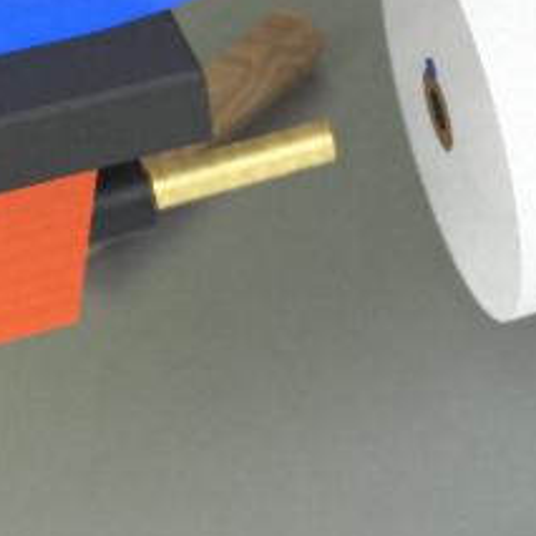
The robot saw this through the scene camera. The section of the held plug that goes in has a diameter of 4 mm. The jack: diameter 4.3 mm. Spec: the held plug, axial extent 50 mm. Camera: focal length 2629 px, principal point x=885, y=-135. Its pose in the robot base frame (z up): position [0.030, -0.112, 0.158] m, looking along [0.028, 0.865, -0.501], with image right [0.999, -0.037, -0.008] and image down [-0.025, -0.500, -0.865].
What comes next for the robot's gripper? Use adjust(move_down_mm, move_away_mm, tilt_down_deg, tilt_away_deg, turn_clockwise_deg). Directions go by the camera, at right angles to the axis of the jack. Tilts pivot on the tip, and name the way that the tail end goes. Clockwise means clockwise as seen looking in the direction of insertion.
adjust(0.0, 0.1, 0, 0, 0)
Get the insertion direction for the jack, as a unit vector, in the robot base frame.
[0.91, 0.42, 0.00]
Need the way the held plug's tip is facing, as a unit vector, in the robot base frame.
[0.91, 0.41, 0.00]
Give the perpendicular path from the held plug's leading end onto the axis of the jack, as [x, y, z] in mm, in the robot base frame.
[0.0, 0.1, -0.1]
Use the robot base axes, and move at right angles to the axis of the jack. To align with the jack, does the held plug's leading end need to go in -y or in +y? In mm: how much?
+y, 0.1 mm
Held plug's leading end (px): x=334, y=138
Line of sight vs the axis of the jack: 78°
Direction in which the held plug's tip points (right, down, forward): [0.90, -0.23, 0.38]
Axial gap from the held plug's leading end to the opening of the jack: 10.3 mm
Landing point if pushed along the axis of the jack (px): x=438, y=109
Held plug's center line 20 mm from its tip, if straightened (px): x=124, y=197
